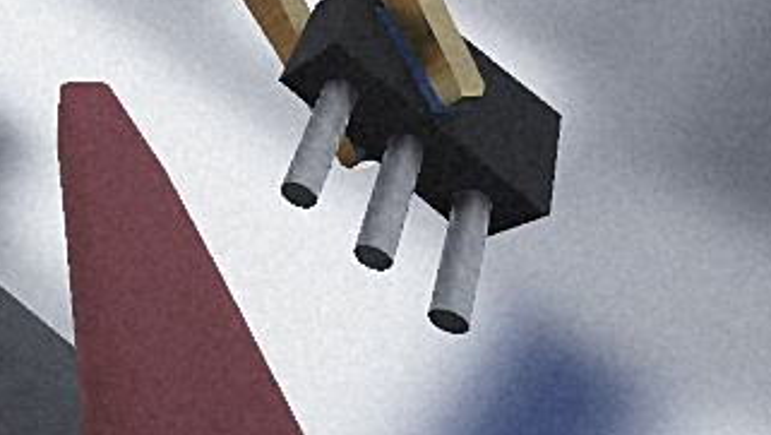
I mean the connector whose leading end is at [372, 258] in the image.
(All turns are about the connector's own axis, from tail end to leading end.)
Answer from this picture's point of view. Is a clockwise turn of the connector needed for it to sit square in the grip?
no

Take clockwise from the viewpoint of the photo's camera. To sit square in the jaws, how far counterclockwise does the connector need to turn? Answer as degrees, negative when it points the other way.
5

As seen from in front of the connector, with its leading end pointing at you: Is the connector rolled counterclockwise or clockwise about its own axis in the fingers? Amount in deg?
5° clockwise

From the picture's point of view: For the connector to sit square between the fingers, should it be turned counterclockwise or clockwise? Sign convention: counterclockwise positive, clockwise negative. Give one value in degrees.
5
